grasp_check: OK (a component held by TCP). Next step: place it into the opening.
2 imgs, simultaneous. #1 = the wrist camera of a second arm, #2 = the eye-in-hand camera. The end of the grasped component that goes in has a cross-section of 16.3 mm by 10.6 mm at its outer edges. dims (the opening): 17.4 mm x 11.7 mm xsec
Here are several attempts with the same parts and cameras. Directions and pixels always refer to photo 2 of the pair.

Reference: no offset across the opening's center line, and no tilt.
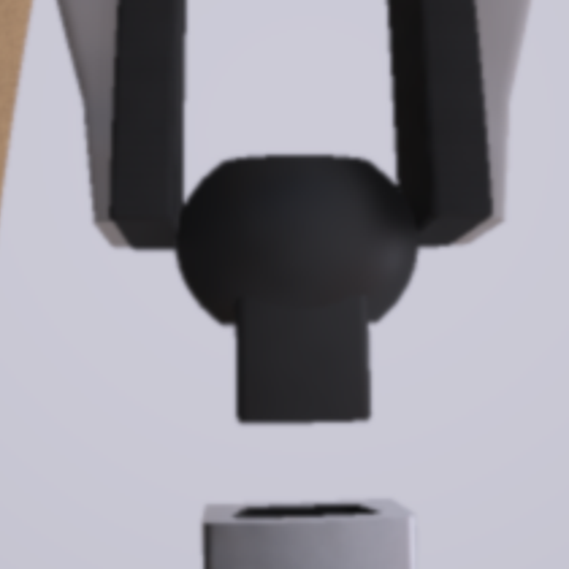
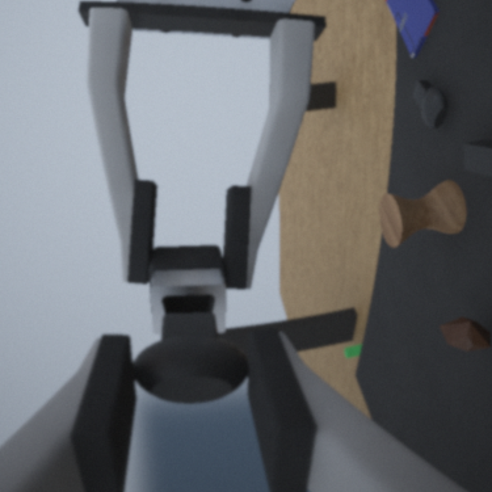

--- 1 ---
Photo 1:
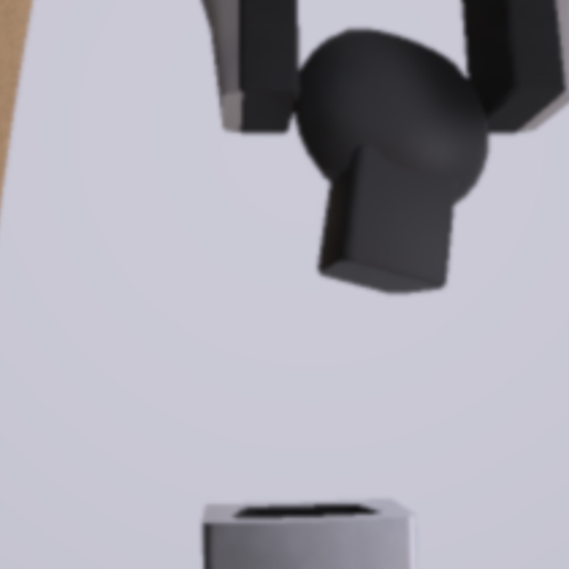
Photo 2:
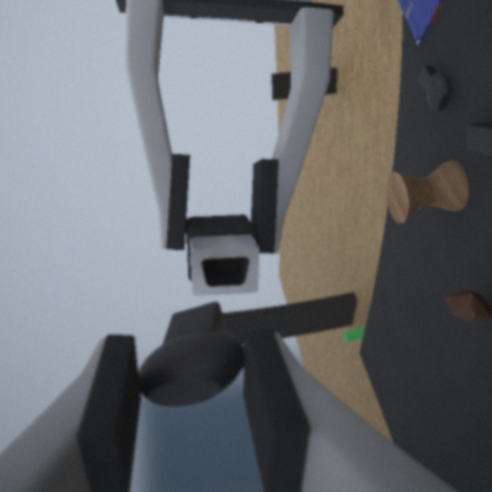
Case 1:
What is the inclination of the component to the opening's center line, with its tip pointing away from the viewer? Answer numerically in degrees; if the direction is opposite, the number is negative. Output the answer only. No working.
-4

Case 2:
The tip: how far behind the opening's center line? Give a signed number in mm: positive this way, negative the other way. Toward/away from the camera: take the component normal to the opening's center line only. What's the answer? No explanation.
1.0

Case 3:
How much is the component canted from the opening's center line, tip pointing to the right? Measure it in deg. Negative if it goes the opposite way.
11

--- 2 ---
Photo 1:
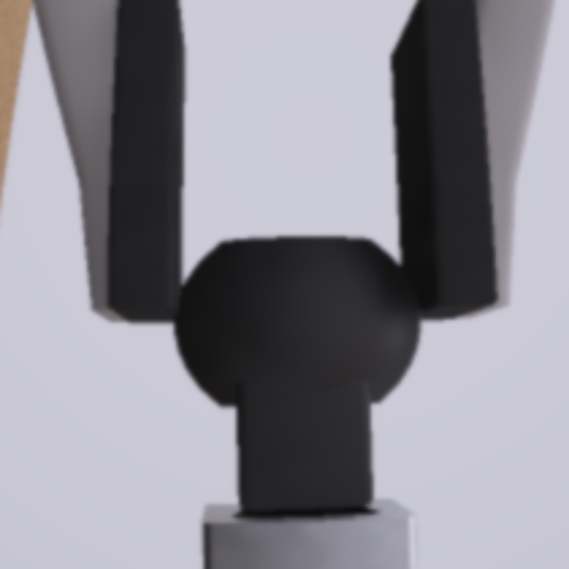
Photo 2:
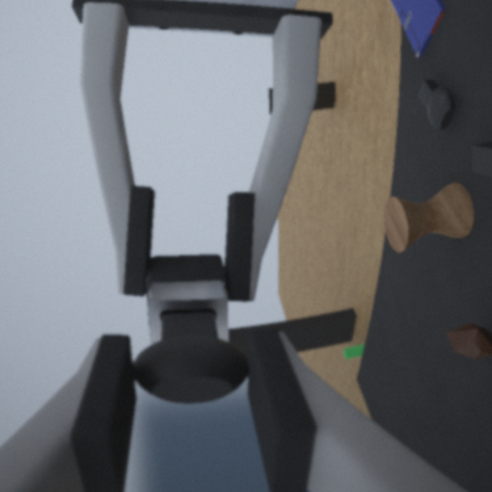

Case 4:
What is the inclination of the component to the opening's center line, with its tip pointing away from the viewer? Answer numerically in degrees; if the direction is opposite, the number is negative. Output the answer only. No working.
0

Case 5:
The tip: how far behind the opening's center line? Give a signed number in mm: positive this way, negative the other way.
0.0

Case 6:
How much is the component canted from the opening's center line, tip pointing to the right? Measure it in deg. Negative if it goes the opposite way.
0
